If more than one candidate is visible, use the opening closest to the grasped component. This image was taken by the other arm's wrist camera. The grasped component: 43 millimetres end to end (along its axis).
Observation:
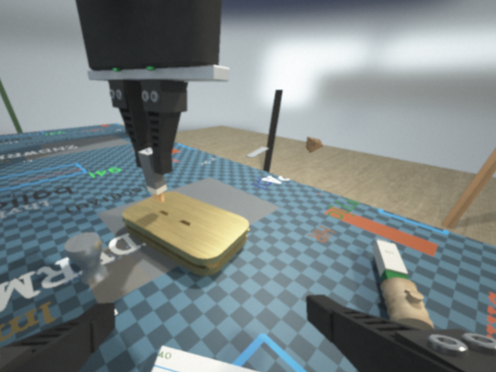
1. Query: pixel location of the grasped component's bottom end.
(159, 199)

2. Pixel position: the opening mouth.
(163, 212)

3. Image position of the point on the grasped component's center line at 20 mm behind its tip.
(154, 179)

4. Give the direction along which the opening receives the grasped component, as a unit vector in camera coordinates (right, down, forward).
[-0.01, 0.84, 0.53]

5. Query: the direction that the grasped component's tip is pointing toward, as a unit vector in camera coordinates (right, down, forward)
[0.06, 0.80, 0.60]

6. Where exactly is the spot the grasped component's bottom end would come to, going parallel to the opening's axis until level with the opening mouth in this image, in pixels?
(161, 210)

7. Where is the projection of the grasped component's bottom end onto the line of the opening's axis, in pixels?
(162, 201)

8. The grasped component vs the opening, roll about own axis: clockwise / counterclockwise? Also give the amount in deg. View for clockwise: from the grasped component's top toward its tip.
Unclear from this view: probably between 28.0° clockwise and 6.0° counterclockwise. A closer look or another angle would help.

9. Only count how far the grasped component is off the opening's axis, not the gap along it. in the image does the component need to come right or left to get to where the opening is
right

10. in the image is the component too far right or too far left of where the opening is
too far left

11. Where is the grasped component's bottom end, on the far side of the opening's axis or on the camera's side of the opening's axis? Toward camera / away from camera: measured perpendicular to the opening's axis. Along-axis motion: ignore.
far side

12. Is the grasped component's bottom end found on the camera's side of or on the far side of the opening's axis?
far side

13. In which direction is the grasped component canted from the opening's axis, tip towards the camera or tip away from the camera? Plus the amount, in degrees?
3.6° away

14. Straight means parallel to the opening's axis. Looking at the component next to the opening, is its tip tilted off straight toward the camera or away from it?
Its tip is tilted off away from the camera.
